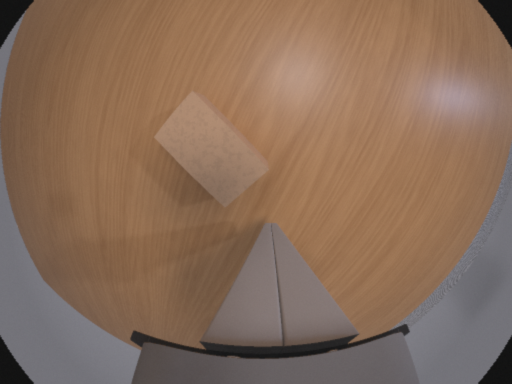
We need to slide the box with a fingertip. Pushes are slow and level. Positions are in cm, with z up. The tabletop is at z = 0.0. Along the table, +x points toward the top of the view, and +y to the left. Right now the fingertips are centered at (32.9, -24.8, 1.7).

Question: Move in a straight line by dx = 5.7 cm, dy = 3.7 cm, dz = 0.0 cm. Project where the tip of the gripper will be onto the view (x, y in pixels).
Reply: (217, 157)

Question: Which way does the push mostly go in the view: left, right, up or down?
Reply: up

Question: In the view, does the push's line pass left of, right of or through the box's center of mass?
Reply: Through it

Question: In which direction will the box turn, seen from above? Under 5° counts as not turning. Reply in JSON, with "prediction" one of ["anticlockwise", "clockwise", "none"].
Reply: {"prediction": "none"}
